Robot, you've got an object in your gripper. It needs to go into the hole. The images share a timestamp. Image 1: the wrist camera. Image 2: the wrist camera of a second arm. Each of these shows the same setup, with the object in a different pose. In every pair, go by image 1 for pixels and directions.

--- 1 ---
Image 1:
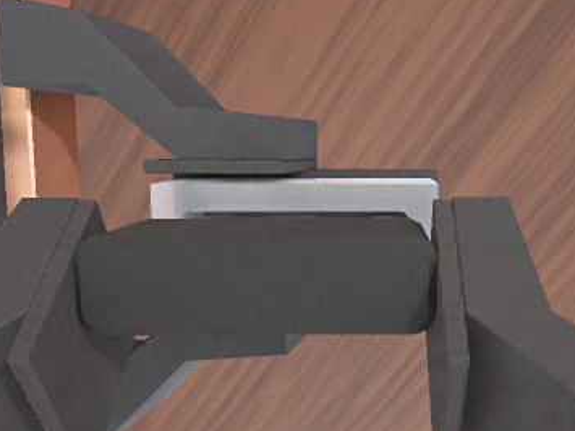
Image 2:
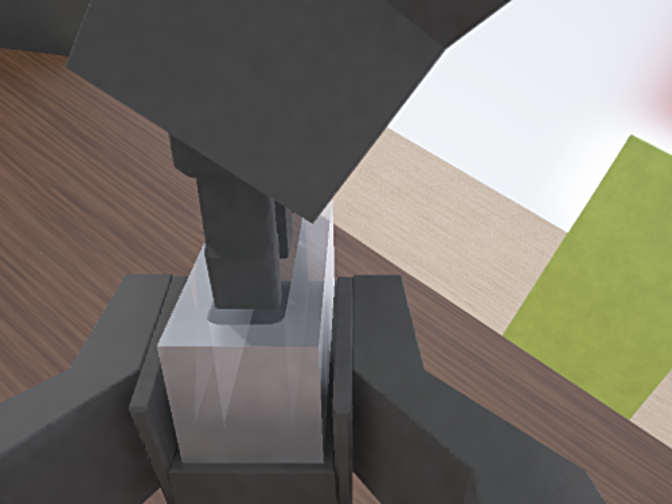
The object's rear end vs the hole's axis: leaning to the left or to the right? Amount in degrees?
0°

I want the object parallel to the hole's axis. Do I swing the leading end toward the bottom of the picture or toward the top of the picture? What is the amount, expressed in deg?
0°

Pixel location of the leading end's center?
(294, 241)

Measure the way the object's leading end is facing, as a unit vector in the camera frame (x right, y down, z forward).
[0.00, -0.13, 0.99]

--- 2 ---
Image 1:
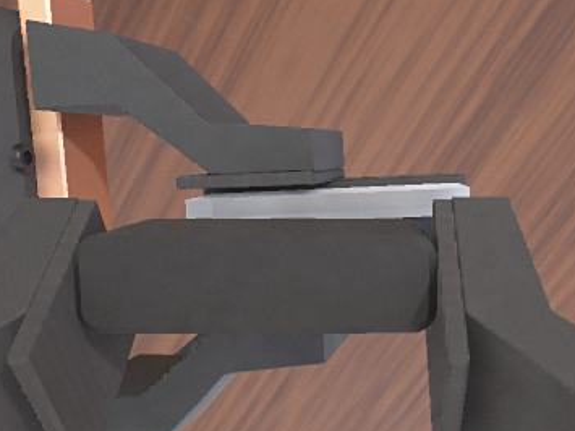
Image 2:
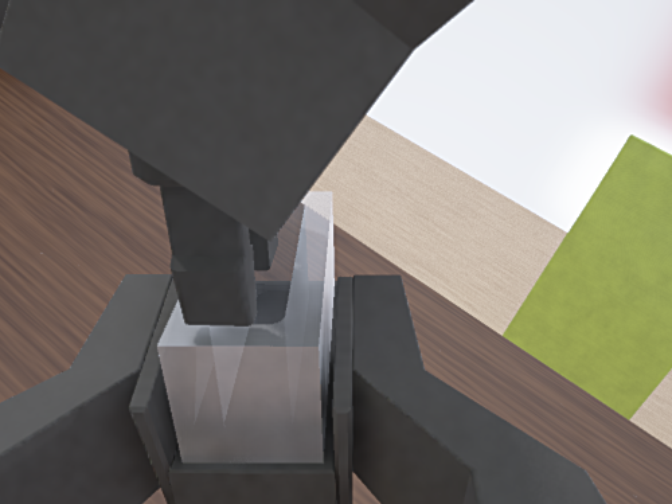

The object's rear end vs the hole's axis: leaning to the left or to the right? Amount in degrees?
0°

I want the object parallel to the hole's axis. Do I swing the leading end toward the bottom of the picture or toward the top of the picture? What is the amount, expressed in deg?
0°

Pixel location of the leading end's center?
(294, 242)

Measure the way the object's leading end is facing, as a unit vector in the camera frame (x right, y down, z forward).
[0.00, -0.12, 0.99]

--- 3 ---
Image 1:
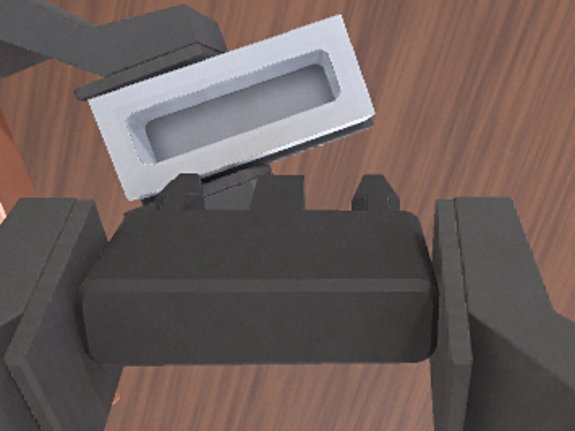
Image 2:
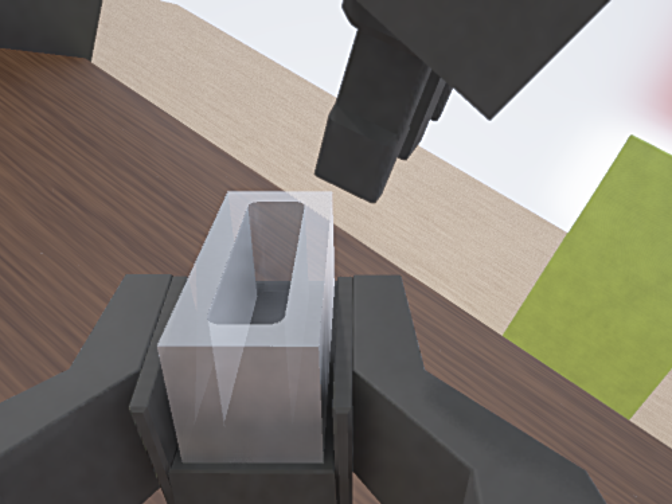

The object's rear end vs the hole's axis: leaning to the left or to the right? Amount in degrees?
3° left

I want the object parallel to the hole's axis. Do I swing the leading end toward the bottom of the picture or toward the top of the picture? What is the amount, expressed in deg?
20° down

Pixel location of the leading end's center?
(282, 197)

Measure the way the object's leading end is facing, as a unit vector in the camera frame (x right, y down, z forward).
[-0.06, -0.42, 0.91]
